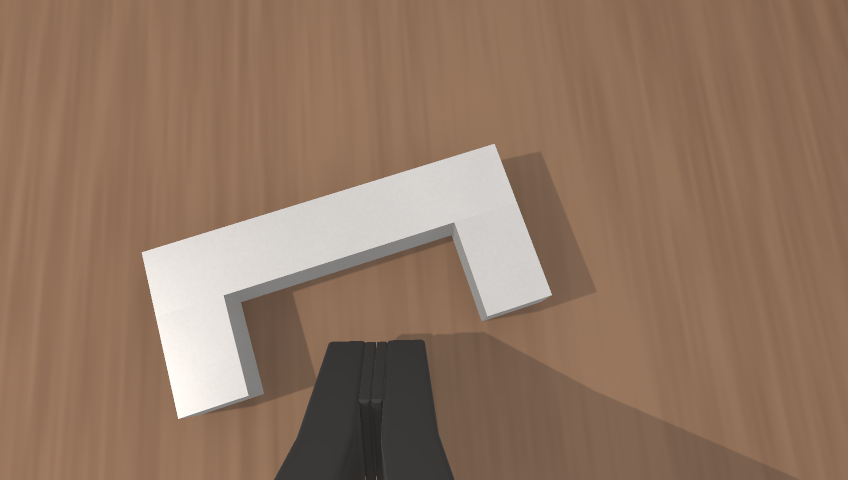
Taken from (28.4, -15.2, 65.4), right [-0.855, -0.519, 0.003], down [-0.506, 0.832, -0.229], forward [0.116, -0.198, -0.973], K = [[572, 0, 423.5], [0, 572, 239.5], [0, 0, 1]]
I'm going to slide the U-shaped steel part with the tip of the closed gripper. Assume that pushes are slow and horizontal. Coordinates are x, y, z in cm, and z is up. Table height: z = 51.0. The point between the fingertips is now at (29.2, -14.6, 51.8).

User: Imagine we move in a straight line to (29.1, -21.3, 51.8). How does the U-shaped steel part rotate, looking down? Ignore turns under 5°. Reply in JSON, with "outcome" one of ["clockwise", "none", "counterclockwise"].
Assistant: {"outcome": "counterclockwise"}
